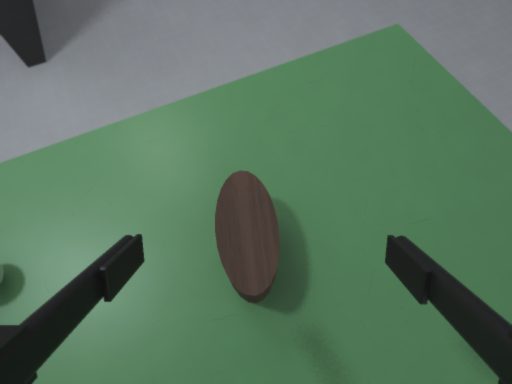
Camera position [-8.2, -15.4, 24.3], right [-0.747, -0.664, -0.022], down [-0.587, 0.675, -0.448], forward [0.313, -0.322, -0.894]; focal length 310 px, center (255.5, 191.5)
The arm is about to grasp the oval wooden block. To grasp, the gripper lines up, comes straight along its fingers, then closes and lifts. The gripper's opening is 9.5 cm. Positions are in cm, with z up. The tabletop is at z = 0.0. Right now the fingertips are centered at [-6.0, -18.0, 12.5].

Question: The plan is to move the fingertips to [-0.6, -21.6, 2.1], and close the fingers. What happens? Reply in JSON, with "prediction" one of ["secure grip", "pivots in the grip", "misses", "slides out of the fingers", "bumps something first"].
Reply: {"prediction": "secure grip"}

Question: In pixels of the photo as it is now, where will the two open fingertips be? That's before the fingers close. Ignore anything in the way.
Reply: [181, 208] and [302, 208]
